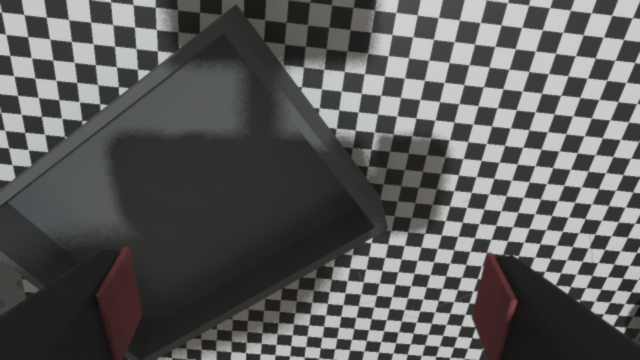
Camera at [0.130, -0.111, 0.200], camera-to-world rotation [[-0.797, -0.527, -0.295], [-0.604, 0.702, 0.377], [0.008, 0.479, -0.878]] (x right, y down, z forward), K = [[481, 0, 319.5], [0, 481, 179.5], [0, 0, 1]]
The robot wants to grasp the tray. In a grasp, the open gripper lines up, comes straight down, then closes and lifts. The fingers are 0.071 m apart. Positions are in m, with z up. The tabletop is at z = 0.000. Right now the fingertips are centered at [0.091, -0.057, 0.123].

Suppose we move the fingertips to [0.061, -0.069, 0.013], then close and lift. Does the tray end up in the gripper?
No.

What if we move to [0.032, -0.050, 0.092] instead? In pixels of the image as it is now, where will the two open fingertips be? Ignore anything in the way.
[336, 318] and [568, 321]

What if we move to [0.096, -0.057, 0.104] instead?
[145, 220] and [442, 225]

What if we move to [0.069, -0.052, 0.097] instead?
[234, 268] and [496, 272]

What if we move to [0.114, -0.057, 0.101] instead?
[78, 173] and [383, 179]

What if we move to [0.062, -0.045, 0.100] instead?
[242, 302] and [499, 306]

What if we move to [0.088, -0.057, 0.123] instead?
[149, 287] and [488, 292]
